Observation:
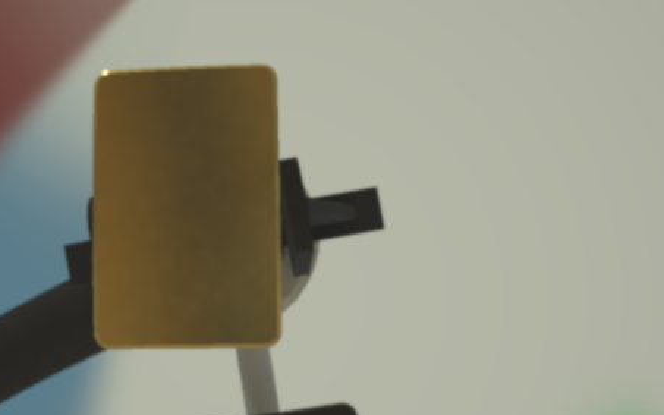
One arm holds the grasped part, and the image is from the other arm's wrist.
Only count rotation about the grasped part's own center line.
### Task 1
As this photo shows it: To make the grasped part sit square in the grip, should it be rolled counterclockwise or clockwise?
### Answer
counterclockwise
